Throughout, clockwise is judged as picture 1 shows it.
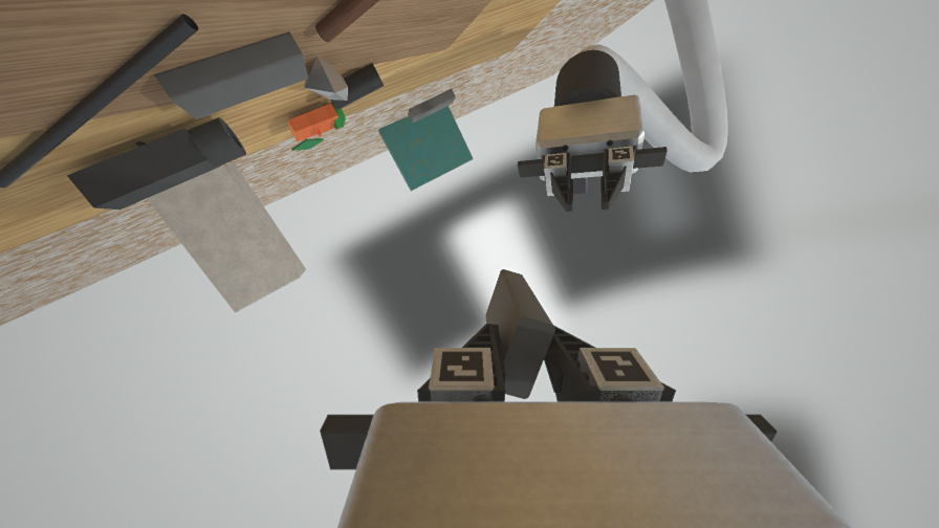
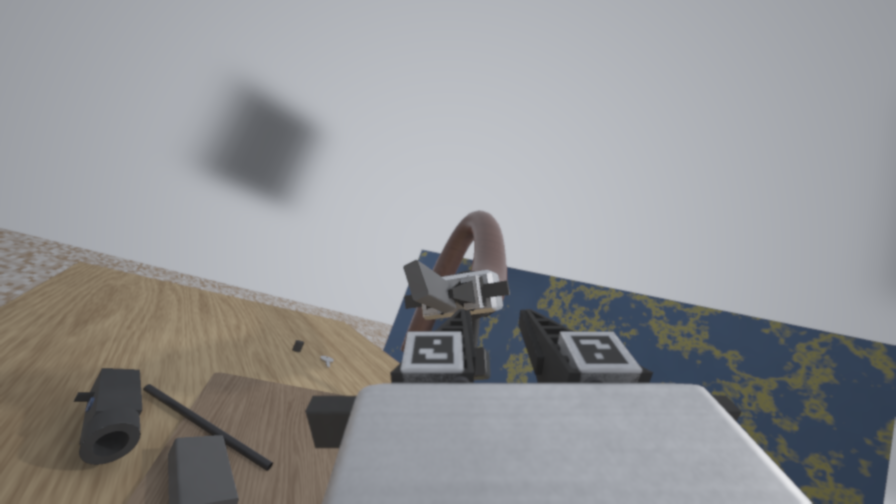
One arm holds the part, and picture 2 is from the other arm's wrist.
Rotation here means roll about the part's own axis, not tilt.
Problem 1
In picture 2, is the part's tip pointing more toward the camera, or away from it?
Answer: Toward
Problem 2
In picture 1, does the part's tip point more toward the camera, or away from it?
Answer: Away
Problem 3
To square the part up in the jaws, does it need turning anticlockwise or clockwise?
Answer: Anticlockwise
